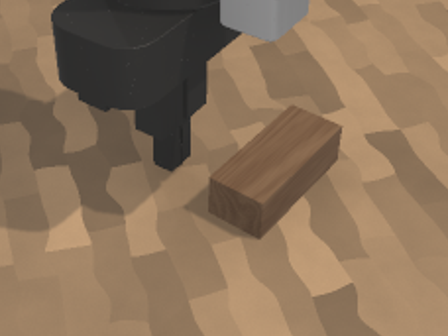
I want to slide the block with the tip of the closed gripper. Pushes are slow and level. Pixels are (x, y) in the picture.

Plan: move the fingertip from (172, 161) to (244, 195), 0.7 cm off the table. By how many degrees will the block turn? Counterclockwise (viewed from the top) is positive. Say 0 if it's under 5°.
21
